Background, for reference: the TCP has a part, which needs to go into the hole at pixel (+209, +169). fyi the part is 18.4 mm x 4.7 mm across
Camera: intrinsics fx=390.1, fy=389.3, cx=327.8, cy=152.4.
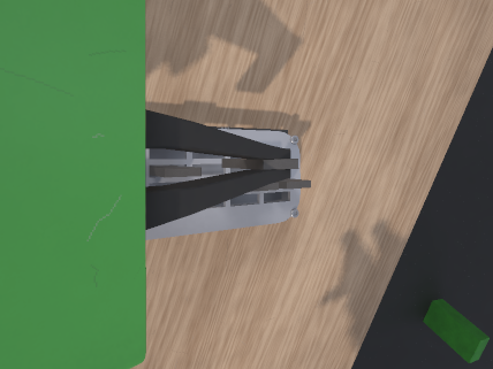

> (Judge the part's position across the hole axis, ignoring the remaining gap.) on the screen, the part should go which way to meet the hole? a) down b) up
a
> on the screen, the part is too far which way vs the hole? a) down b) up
b
